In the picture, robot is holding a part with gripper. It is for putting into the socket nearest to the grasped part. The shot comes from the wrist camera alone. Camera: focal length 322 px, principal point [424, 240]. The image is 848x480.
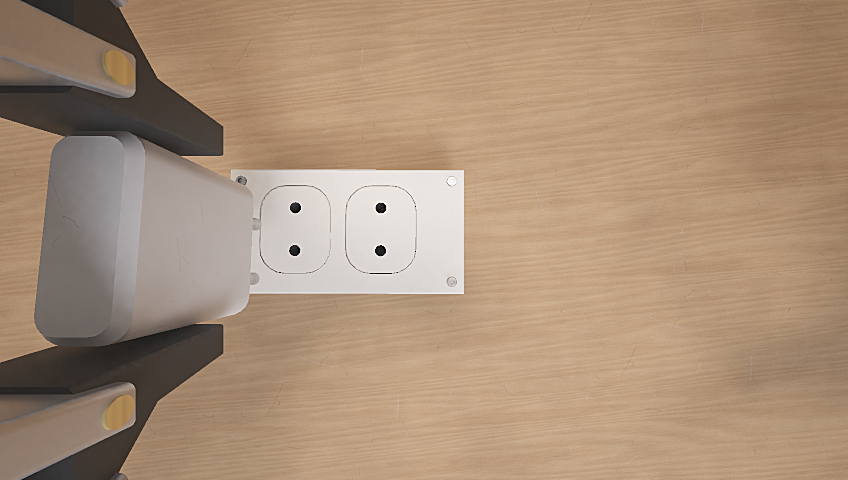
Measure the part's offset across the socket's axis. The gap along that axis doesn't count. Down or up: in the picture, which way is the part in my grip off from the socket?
down
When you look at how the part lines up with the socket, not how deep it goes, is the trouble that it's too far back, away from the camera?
Yes
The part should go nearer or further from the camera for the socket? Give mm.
Nearer, 1.5 mm.
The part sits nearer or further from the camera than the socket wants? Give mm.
Further, 1.5 mm.
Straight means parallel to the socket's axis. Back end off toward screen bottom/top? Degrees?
Toward screen top, 3°
